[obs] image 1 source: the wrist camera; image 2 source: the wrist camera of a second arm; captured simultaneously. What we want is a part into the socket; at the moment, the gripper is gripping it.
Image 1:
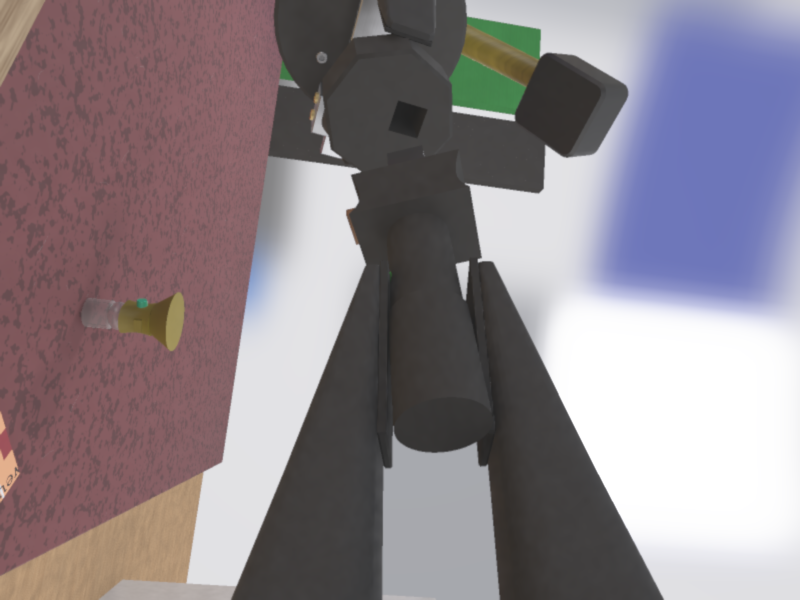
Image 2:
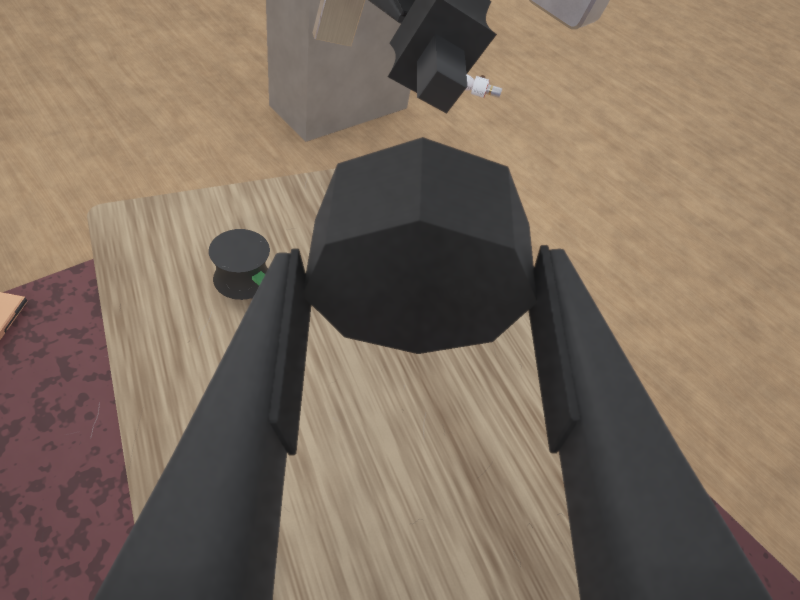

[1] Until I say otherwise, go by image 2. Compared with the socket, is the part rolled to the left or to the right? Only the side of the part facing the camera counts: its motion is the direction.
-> Right

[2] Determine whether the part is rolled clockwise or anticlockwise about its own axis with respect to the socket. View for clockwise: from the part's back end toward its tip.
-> Anticlockwise

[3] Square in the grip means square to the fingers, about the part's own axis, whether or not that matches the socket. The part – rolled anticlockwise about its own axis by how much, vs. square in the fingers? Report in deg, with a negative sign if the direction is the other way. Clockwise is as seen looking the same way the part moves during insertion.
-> 11

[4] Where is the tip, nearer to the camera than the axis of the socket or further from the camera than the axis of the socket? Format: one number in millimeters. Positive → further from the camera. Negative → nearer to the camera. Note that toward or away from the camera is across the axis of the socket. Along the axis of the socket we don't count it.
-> 6.2

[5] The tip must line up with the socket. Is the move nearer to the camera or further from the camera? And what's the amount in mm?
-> 6.2 mm nearer

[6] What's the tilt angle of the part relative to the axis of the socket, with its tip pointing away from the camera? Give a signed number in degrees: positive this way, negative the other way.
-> -3

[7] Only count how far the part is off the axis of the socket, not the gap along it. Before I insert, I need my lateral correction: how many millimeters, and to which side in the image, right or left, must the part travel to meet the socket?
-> 2.4 mm, left

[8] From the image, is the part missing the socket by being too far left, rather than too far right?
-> No
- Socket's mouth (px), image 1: (407, 119)
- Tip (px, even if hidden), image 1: (408, 164)
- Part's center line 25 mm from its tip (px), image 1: (415, 216)
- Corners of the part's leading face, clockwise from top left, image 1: (388, 153), (421, 145), (427, 175), (395, 182)
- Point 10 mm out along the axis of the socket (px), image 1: (412, 132)
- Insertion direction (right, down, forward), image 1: [-0.11, -0.62, 0.77]
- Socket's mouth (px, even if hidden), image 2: (428, 199)
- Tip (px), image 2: (442, 93)
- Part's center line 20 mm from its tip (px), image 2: (440, 48)
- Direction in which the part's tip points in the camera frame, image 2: [-0.02, 0.80, -0.60]
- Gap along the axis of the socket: 40.4 mm
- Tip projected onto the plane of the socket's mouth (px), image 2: (440, 220)
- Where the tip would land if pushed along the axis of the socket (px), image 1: (391, 106)

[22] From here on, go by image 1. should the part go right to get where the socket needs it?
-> yes

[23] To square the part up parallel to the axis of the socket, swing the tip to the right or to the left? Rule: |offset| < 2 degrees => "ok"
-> Left
